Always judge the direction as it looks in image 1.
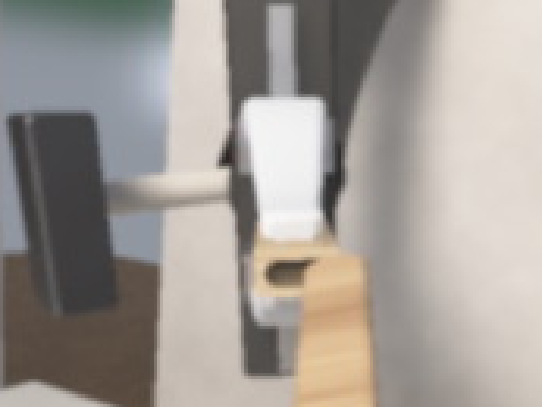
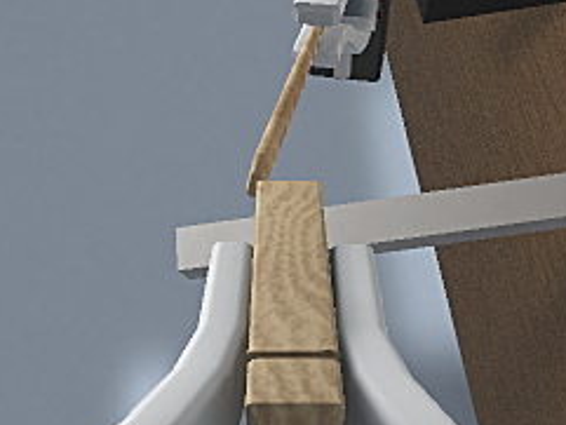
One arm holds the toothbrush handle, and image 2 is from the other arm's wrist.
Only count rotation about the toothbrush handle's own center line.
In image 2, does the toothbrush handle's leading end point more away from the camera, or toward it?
Toward
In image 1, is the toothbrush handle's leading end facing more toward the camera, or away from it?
Away
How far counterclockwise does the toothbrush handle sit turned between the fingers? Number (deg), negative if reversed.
13.0
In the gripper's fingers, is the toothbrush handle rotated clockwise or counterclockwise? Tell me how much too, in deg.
13.0° counterclockwise
